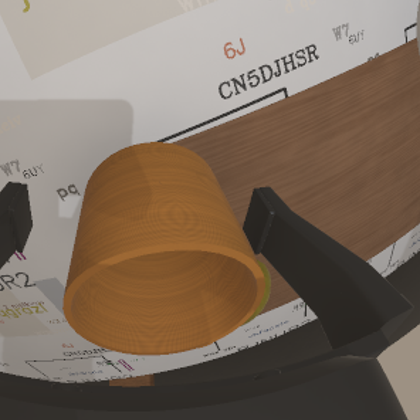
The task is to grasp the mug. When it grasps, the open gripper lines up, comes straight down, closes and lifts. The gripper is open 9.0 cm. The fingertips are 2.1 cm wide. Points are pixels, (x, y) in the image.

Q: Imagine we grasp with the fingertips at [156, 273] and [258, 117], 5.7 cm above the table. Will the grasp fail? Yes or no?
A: No
